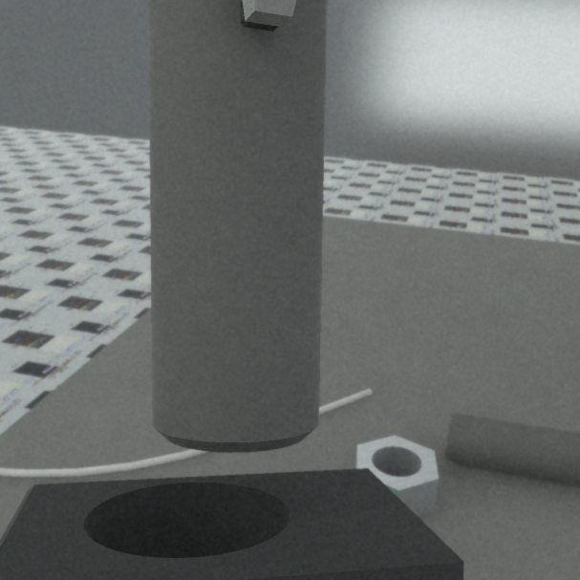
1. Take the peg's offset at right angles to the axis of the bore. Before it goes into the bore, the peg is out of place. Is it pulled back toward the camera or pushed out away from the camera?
Pushed out

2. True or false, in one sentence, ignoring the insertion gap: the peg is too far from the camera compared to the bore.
True, it is too far from the camera.

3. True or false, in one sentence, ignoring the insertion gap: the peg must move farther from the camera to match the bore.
False, it must not move farther from the camera.

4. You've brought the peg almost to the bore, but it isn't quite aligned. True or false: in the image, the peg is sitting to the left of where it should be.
False
